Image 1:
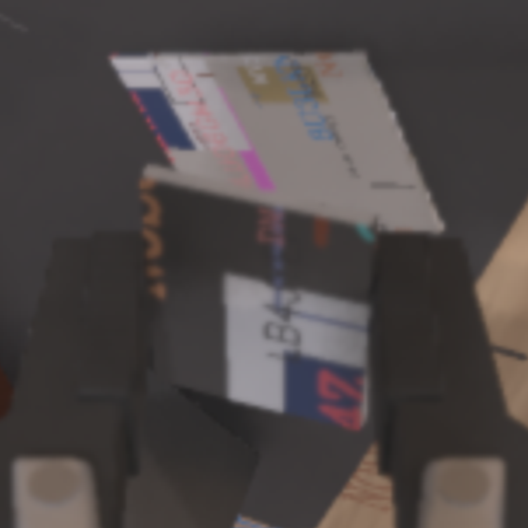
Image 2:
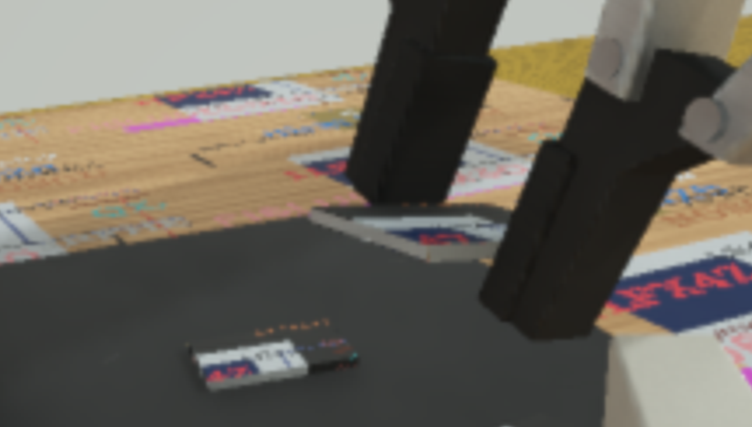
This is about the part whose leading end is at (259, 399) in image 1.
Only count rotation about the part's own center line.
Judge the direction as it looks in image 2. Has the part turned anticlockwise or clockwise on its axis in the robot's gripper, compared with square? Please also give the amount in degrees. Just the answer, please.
anticlockwise, 18°
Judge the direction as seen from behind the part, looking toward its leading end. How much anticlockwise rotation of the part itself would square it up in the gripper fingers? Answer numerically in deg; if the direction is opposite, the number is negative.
+18
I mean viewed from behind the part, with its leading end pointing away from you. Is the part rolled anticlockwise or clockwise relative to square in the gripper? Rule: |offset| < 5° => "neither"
clockwise
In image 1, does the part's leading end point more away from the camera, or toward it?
away
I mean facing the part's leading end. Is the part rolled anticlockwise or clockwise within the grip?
anticlockwise
